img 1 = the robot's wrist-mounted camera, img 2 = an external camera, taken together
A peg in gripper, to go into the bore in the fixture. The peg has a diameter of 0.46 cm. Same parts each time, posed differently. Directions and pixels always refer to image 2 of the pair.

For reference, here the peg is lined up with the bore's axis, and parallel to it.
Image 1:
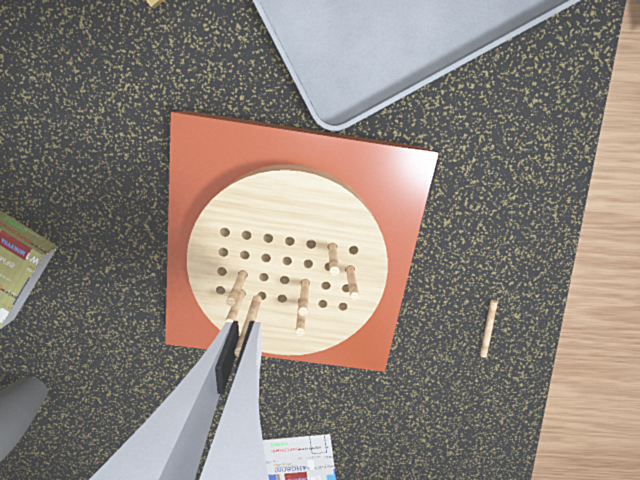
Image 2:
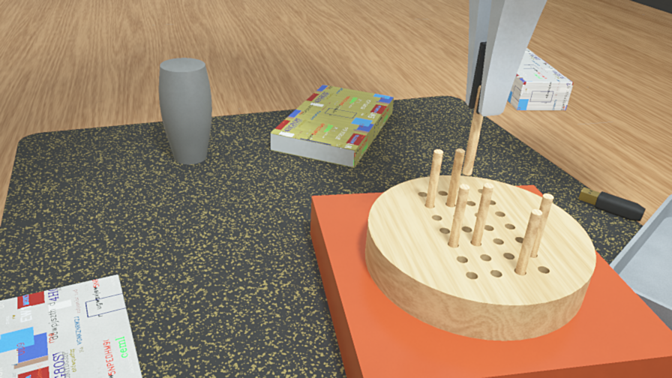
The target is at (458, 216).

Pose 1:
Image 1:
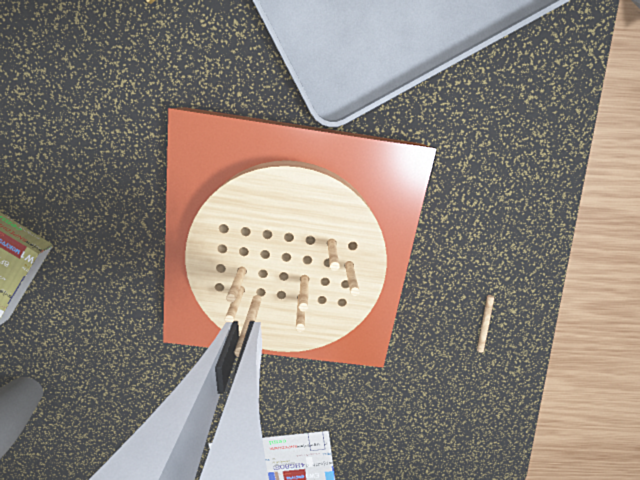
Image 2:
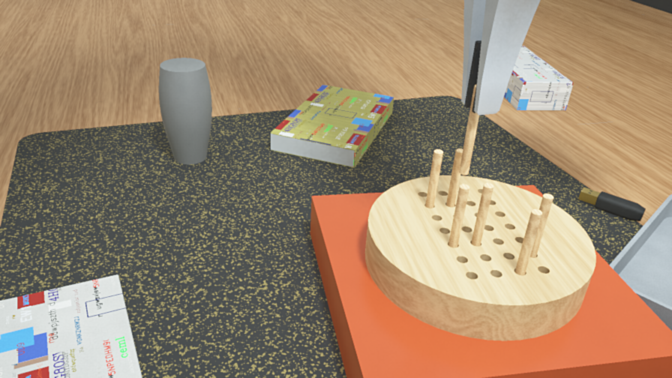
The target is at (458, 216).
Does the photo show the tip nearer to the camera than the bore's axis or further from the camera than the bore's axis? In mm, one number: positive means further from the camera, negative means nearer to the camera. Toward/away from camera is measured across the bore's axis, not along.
-1

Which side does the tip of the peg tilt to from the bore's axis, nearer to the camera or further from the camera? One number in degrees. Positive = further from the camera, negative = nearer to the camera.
-1

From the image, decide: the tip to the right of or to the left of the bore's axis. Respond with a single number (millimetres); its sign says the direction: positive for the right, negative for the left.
-2

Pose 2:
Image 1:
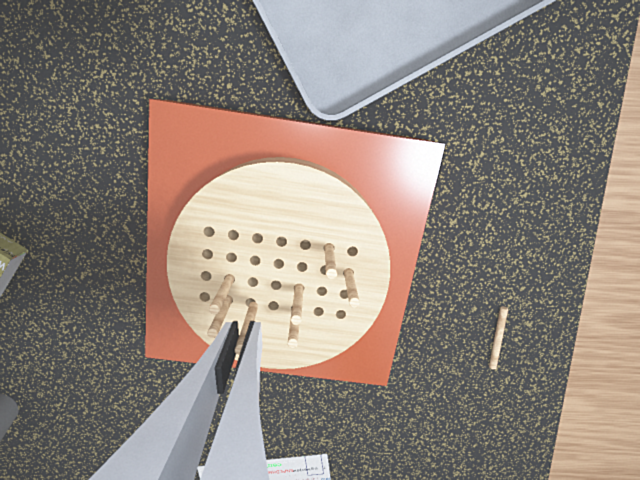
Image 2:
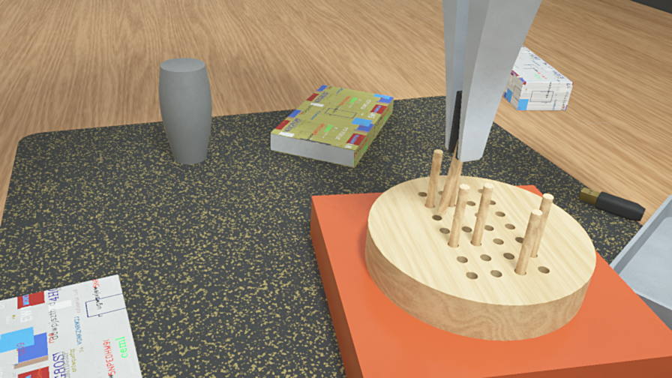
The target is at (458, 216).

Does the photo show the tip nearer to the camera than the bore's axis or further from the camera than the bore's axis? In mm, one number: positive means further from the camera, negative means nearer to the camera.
-7

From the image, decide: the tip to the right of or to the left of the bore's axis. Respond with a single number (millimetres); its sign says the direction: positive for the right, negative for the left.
-9

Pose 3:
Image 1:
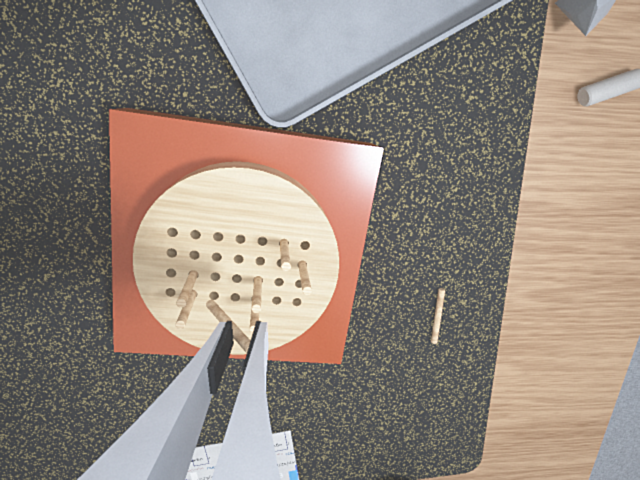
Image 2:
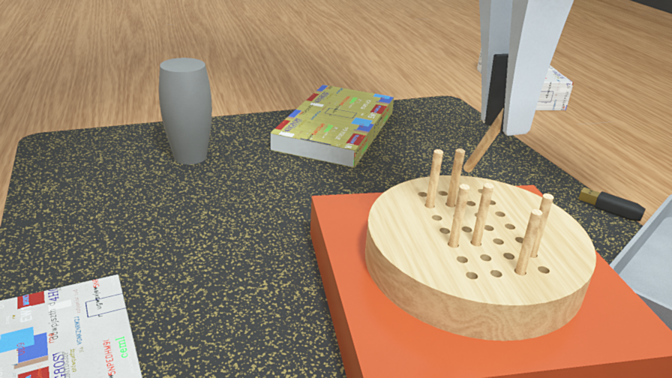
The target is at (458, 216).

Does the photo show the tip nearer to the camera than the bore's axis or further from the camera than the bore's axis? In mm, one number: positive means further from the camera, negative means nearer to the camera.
-1

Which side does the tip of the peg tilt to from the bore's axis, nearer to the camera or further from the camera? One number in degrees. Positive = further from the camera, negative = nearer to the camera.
24

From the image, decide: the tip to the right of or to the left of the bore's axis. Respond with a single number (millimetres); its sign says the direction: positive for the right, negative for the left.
0

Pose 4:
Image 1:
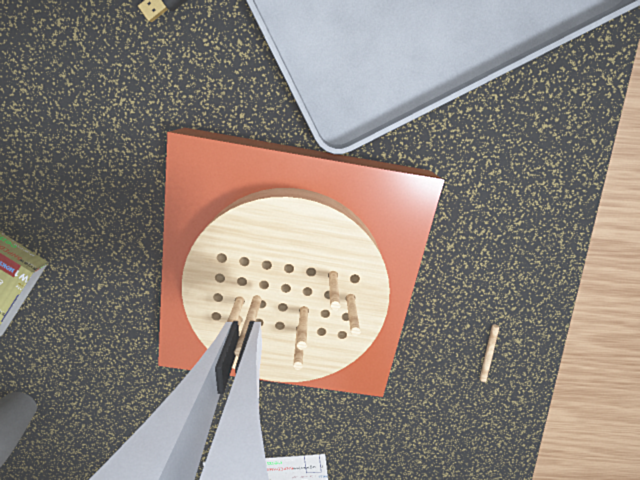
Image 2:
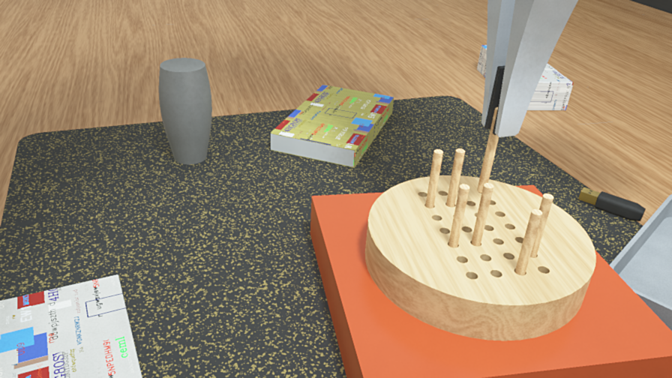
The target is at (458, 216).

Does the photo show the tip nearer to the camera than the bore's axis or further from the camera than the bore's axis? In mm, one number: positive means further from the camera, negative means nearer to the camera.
6

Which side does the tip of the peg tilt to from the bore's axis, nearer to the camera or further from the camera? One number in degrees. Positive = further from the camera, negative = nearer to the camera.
-1

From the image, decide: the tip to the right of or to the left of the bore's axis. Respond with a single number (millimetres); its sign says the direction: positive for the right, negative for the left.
9
